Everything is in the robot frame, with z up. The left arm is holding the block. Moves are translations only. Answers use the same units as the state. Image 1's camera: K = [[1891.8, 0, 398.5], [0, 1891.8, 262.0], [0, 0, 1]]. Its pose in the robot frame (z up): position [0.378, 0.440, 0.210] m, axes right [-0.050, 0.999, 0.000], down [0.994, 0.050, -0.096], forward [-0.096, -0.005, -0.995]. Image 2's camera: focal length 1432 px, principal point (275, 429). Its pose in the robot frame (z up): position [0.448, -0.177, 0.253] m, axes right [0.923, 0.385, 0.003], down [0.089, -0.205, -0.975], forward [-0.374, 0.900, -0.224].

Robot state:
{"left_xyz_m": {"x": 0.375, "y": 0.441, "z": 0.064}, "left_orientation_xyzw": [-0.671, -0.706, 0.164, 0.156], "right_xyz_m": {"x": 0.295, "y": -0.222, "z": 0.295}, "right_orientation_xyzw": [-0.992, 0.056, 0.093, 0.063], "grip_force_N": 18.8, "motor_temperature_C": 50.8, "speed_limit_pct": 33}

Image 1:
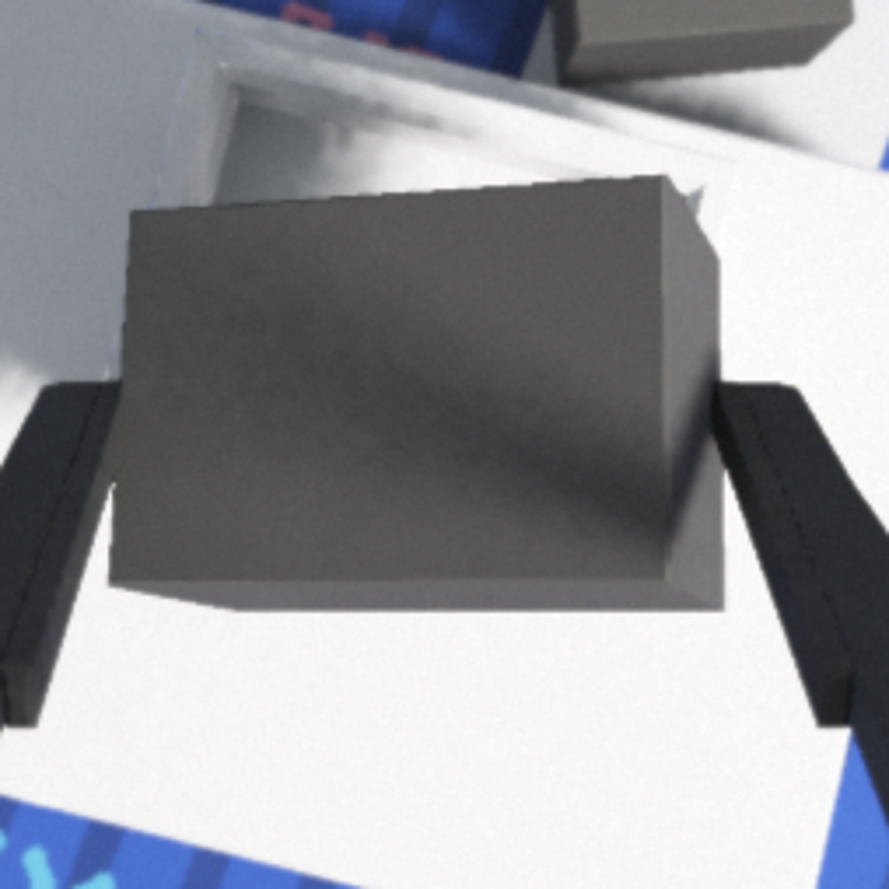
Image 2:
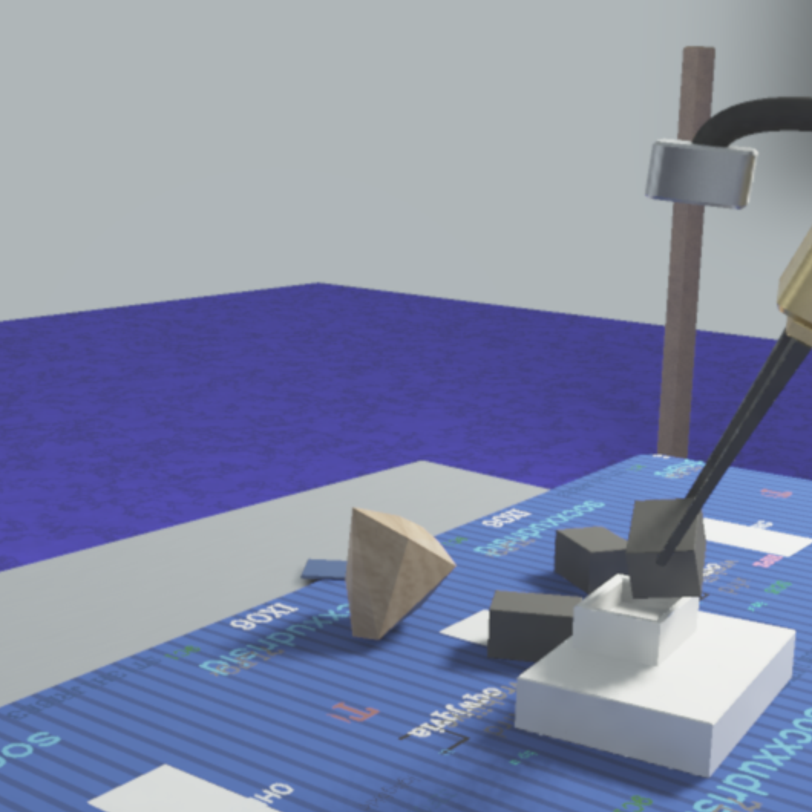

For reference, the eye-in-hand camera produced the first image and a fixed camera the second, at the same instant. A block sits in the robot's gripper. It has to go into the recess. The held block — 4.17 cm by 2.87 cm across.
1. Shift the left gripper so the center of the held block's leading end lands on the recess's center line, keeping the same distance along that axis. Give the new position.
{"x": 0.362, "y": 0.436, "z": 0.064}

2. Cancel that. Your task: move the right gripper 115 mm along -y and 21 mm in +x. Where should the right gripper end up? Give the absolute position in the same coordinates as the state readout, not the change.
{"x": 0.316, "y": -0.337, "z": 0.295}
